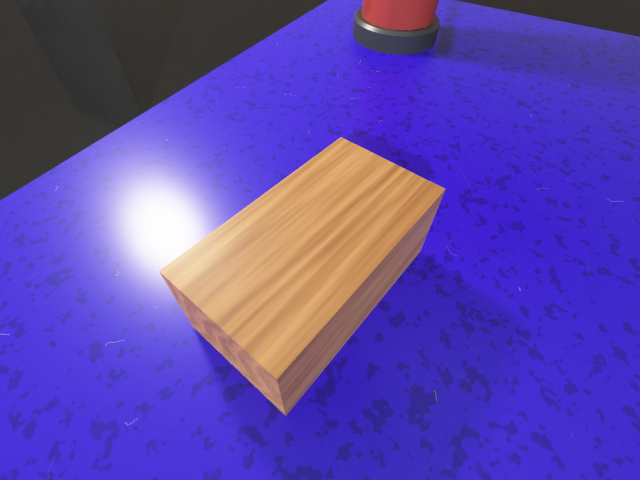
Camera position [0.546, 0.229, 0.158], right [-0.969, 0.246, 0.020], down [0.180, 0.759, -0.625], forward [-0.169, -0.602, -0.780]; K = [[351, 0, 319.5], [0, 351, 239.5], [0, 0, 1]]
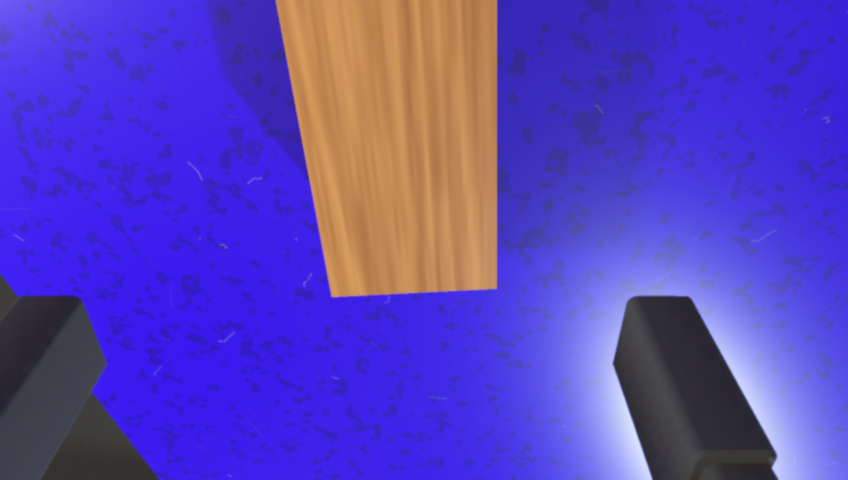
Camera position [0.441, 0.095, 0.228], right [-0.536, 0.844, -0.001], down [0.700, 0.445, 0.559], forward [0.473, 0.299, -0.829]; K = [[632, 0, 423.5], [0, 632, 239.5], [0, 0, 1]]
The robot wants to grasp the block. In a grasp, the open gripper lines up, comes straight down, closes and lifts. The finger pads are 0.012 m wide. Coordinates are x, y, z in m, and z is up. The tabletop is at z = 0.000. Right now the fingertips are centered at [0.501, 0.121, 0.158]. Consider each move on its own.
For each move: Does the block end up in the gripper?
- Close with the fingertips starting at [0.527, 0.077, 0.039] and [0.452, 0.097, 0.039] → No
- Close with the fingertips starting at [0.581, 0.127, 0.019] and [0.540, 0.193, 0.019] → Yes
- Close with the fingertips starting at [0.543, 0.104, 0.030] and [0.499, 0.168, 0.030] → Yes
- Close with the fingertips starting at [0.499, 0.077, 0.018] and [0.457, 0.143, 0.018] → Yes
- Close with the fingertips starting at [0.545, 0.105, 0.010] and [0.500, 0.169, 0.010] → Yes
